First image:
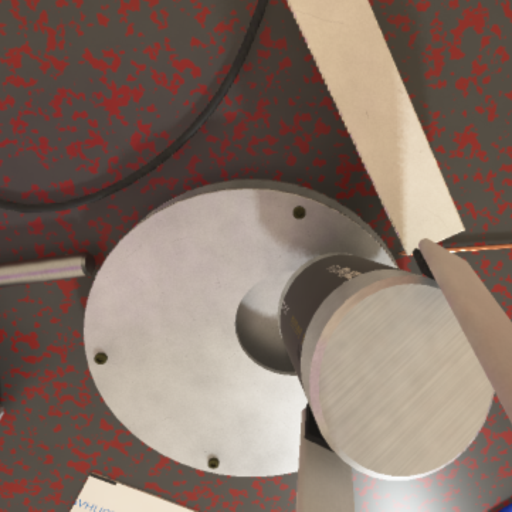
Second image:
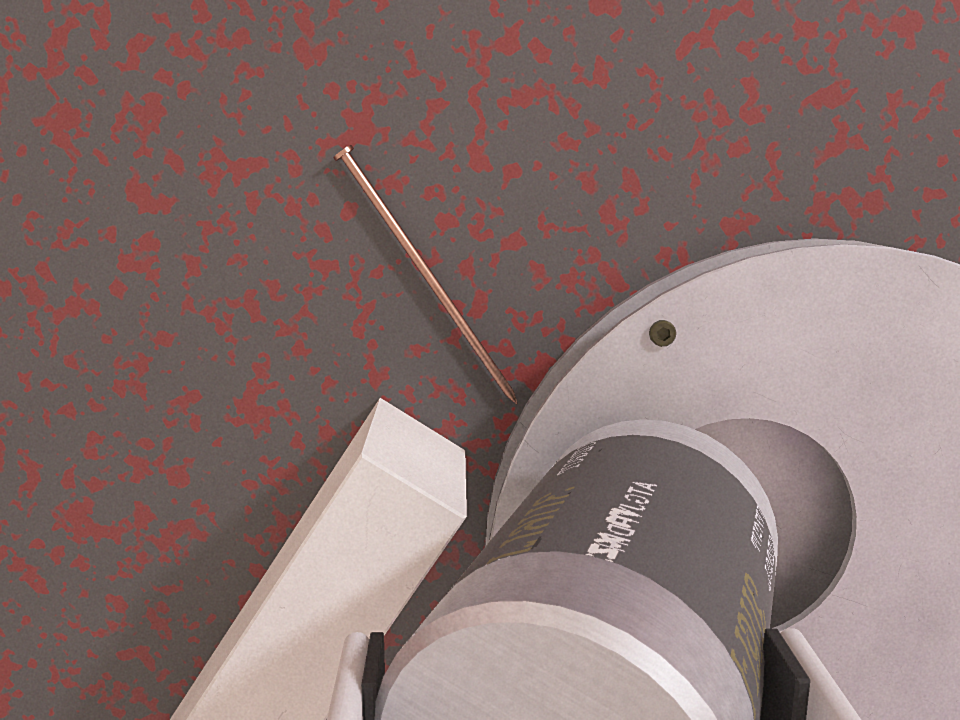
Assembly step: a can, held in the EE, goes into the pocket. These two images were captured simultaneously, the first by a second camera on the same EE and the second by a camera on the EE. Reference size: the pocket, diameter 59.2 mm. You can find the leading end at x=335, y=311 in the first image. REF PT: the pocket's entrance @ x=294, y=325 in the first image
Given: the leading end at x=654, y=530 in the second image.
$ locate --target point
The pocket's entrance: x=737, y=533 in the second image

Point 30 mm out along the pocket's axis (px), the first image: x=292, y=364
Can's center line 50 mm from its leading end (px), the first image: x=367, y=340
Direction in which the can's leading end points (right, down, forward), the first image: [-0.22, 0.08, 0.97]
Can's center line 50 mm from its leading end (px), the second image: x=605, y=643
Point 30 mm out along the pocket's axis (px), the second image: x=780, y=589
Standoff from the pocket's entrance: 16 mm
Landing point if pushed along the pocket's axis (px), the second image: x=639, y=503
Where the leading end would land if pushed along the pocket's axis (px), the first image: x=333, y=293

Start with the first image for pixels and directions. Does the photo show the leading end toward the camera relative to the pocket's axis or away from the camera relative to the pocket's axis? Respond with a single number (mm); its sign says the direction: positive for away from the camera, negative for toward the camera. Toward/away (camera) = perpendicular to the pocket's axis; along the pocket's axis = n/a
-17

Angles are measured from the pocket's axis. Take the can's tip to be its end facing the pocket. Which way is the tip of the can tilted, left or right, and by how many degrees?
Left, 10.0 degrees

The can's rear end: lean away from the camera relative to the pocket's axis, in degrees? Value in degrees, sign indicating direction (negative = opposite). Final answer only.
-19.6

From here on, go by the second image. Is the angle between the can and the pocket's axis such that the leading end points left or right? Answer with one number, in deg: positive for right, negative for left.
+21.8

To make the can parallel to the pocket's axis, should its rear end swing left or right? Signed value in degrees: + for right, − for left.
+21.8
